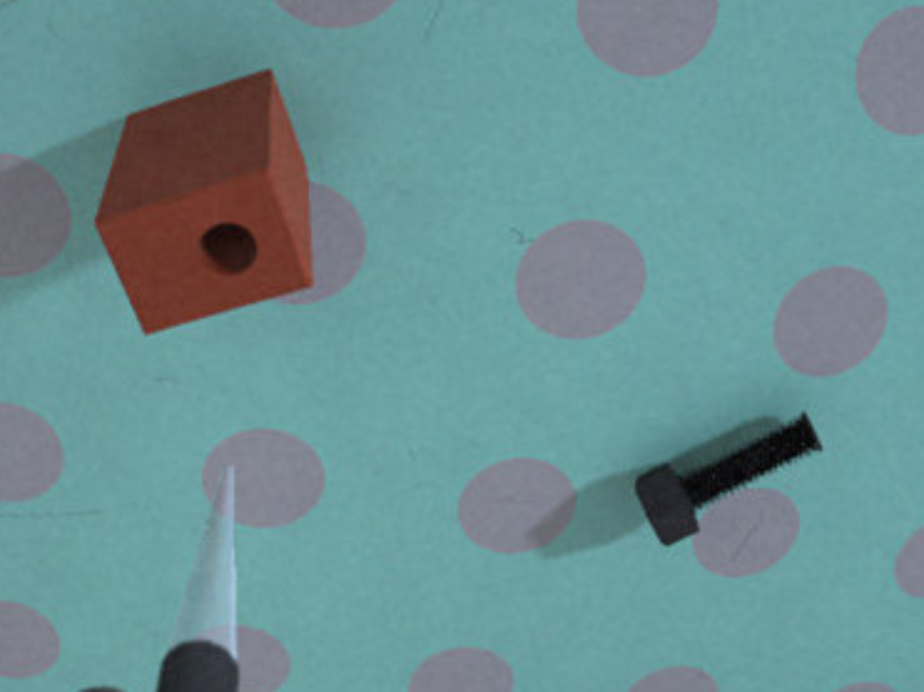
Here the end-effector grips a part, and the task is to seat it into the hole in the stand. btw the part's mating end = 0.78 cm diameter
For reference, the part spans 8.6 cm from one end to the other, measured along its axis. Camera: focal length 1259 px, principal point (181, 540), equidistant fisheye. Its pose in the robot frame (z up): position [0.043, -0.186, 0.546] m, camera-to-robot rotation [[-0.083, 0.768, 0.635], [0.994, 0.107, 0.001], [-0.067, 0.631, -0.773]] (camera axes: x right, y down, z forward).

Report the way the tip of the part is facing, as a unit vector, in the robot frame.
[0.15, 0.04, -0.99]
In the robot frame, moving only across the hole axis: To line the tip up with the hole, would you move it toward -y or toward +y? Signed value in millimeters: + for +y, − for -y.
-3.1
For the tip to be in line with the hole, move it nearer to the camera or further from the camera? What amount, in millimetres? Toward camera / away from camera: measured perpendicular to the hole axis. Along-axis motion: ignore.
Nearer, 19.7 mm
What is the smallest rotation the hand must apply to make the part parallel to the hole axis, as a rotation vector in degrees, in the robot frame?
[-2, 8, 0]
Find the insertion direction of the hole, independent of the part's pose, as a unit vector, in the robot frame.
[0.00, 0.00, -1.00]
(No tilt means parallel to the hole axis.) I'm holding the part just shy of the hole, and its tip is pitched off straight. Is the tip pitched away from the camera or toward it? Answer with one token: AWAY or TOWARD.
AWAY
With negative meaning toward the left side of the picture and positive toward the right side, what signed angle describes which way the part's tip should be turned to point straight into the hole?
-1.9°
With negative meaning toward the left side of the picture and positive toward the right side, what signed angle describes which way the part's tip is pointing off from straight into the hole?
+1.9°
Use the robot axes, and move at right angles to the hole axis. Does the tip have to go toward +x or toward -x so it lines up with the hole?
-x
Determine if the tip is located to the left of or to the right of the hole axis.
Right
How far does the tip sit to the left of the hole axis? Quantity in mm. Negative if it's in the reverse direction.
-2.3
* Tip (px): (227, 468)
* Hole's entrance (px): (228, 249)
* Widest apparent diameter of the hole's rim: 59 px
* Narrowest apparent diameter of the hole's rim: 52 px
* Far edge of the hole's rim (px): (226, 275)
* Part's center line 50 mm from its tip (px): (198, 681)
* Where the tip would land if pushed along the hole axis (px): (234, 359)
